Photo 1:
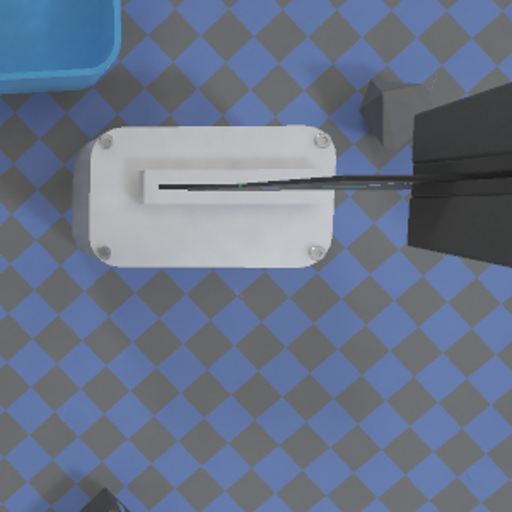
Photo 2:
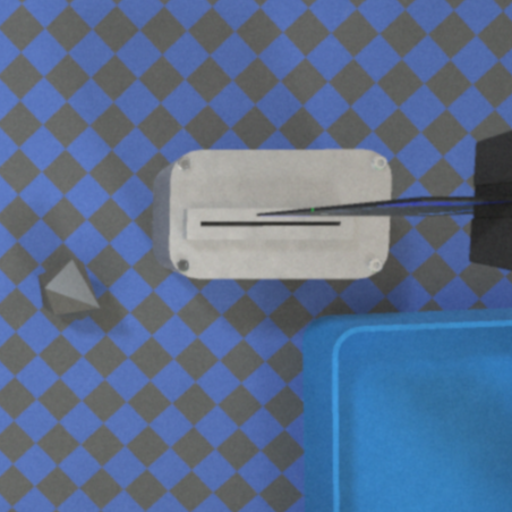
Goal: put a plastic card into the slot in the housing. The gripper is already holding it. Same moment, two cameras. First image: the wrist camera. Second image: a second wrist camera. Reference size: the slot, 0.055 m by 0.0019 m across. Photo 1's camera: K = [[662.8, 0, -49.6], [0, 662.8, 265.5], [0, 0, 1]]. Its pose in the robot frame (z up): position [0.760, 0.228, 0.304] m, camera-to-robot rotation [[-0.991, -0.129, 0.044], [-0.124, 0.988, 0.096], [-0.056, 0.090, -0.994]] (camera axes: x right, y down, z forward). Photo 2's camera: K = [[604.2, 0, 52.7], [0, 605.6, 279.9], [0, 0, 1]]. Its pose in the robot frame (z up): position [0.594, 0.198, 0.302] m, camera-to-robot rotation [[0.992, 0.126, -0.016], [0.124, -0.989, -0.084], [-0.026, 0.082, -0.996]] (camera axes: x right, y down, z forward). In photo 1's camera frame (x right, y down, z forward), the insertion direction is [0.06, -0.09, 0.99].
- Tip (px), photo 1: (285, 189)
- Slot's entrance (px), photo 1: (236, 186)
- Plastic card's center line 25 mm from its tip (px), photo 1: (329, 186)
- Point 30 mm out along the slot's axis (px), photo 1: (272, 183)
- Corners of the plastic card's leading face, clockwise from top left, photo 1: (192, 187), (380, 187), (380, 190), (192, 190)
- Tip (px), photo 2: (343, 214)
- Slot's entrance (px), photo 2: (270, 223)
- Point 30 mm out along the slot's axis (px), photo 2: (299, 222)
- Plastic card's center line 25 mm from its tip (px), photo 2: (387, 211)
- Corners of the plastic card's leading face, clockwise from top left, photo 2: (260, 213), (427, 213), (427, 216), (260, 216)
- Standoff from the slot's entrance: 51.9 mm
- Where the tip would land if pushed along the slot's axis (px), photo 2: (284, 218)
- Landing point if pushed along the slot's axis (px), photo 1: (221, 192)

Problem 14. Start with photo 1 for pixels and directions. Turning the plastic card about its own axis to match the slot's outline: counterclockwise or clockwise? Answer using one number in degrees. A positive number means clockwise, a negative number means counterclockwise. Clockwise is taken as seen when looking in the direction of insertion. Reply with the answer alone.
0

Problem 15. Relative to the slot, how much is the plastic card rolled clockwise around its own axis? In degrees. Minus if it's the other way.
0

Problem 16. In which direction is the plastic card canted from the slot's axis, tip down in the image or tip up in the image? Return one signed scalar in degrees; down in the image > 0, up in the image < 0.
0

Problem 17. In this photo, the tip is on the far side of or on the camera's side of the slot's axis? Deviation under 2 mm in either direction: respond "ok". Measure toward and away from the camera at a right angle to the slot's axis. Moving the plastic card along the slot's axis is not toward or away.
Camera's side

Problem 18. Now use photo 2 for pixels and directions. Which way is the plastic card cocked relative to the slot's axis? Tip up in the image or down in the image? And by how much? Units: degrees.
0°

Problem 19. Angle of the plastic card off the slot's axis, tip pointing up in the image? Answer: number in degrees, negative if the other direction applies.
0

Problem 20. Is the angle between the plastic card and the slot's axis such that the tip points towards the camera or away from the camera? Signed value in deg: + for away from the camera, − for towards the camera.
-1
